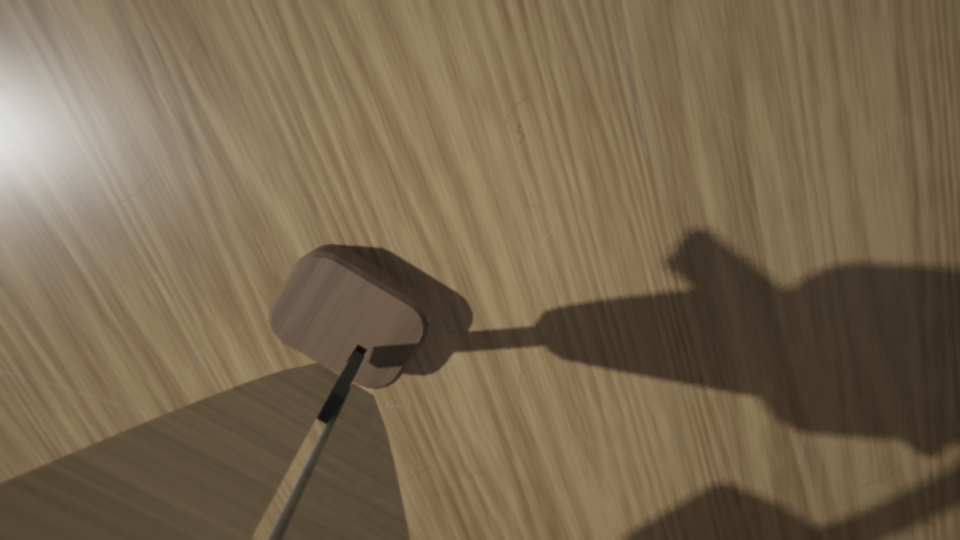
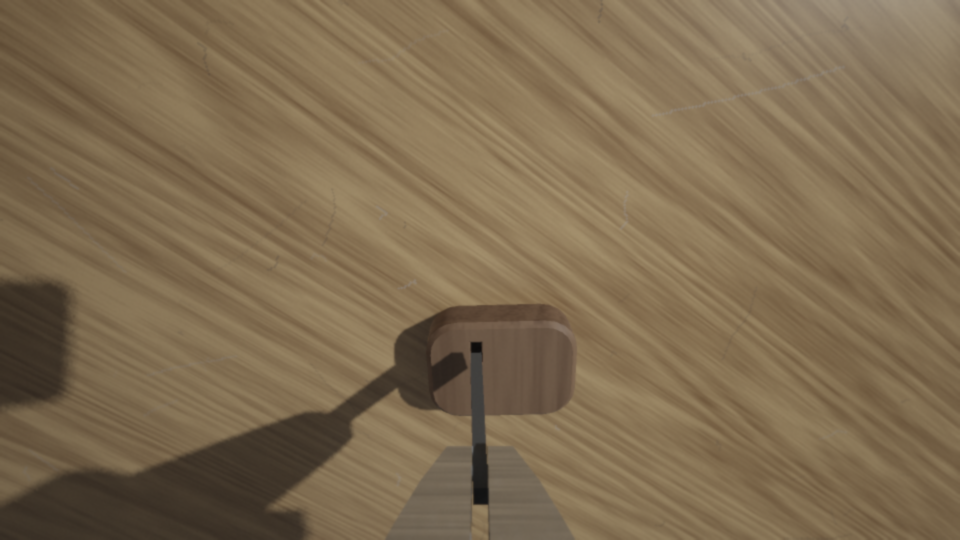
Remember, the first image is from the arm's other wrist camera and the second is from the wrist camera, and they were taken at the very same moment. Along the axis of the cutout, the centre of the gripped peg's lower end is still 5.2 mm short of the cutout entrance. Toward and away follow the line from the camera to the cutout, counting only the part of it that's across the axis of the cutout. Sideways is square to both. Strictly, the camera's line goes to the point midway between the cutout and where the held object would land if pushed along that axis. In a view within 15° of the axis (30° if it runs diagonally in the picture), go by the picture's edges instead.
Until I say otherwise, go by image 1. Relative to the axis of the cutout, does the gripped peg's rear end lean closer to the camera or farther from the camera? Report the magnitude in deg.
Closer, 13°

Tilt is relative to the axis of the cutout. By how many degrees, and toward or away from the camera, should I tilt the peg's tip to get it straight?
13 degrees, toward the camera.

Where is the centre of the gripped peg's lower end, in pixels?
[354, 362]

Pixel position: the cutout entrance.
[357, 356]

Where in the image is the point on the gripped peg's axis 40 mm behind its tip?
[331, 402]

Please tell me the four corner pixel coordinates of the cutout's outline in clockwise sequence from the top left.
[358, 344], [367, 350], [356, 367], [347, 362]

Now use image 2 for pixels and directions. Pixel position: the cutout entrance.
[476, 352]

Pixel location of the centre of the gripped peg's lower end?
[475, 361]

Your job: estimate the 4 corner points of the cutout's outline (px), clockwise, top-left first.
[469, 342], [481, 342], [482, 362], [470, 362]

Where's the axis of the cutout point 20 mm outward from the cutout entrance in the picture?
[475, 389]

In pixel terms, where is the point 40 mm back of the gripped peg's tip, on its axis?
[480, 480]

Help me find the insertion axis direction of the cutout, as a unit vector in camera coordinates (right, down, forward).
[0.00, -0.36, 0.93]

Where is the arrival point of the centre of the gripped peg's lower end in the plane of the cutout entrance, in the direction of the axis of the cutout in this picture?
[476, 352]

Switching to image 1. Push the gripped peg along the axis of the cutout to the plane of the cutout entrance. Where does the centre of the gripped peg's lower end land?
[357, 356]

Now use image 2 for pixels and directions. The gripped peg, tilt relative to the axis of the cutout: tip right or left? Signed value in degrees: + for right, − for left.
-2
